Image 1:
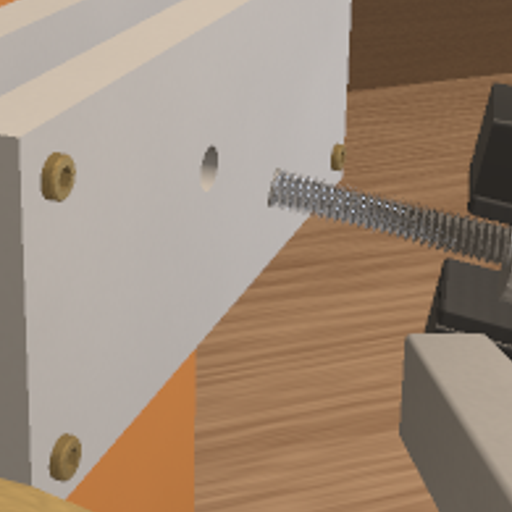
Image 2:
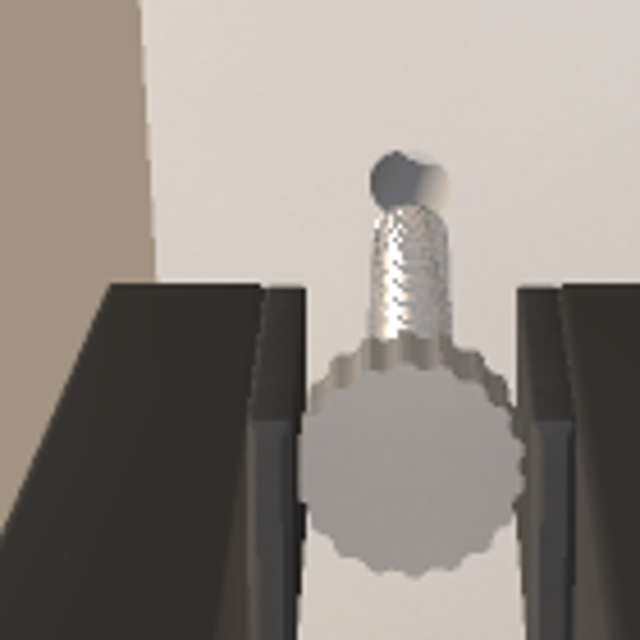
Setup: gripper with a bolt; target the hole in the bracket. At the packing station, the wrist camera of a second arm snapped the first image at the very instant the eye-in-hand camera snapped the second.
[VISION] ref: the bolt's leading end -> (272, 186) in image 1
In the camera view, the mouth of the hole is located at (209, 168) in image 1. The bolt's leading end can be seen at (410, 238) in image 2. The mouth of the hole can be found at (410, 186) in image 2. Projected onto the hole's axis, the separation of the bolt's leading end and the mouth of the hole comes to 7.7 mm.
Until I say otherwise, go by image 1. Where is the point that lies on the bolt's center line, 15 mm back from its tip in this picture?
(400, 219)
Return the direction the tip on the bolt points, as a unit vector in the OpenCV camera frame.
[-0.94, -0.23, 0.25]
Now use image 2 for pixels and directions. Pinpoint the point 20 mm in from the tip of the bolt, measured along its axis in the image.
(410, 375)
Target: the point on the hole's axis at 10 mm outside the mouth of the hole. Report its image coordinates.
(384, 268)
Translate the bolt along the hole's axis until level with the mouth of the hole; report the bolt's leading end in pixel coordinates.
(429, 176)
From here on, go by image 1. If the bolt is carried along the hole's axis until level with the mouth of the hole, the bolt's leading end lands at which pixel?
(212, 176)
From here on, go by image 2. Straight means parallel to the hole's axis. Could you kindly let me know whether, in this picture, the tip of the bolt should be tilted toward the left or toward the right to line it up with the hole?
The tip should be tilted toward the right.
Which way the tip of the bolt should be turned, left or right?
It should be turned to the right.
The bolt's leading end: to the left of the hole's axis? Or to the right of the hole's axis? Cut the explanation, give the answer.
right
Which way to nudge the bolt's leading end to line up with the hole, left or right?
left
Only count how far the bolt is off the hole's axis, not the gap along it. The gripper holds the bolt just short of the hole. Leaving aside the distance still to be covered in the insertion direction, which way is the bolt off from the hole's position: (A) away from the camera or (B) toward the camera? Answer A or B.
B
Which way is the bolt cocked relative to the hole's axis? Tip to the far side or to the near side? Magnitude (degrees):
12.5° to the far side
